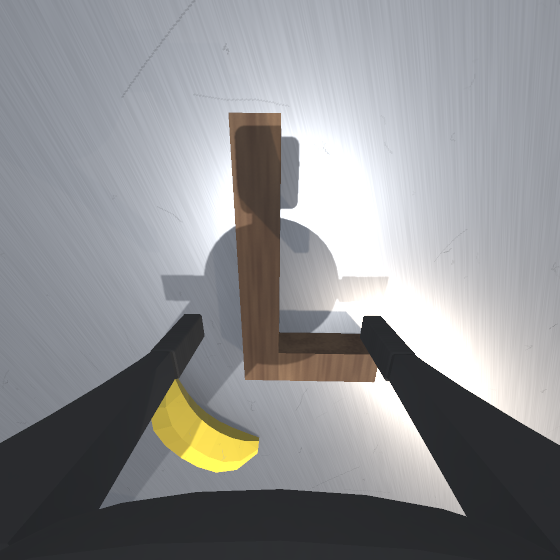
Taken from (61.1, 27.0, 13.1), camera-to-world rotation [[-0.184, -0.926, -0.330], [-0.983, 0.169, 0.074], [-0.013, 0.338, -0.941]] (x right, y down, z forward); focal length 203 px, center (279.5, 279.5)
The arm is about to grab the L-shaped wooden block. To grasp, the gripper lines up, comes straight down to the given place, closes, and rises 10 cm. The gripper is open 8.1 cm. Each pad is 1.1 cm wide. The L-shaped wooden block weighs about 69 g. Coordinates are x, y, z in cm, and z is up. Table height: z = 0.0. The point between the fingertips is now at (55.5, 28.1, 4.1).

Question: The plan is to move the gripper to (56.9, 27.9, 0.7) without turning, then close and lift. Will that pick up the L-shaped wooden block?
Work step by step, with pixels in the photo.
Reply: Open fingertips: (218, 278) and (344, 279)
Their height above the table: 0.7 cm
Way in: clear.
The fingers overlap it by 1.6 cm from their tips.
Width at the pads: 2.2 cm
Once gripped, the pads press on it head-on.
Weight: about 69 g
Center of mass: (282, 299), 1.8 cm horizontally from the middle of where it's gripped
The pads can hold that.
Answer: Yes

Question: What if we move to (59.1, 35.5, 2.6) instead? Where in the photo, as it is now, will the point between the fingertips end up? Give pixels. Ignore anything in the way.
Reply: (137, 276)

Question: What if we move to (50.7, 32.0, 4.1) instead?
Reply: (232, 403)
